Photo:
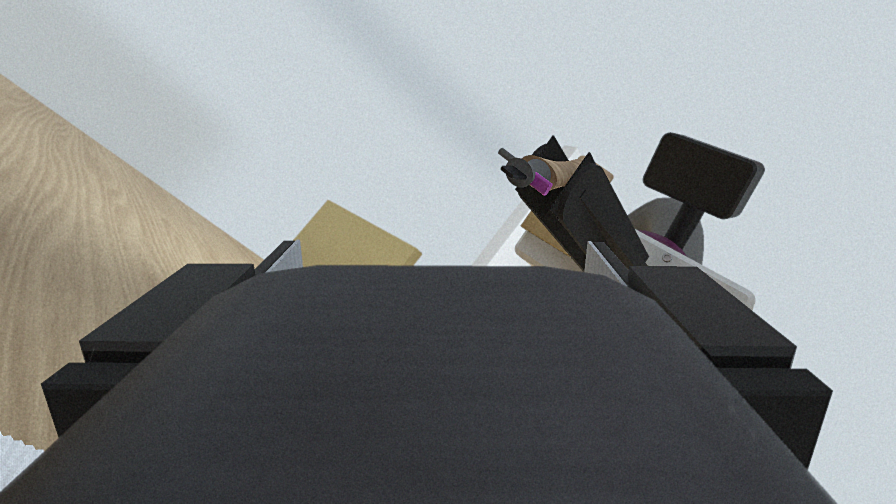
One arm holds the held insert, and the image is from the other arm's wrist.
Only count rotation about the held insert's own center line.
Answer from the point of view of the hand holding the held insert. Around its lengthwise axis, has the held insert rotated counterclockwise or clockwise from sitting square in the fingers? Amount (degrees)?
counterclockwise, 9 deg
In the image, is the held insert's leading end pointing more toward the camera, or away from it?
toward
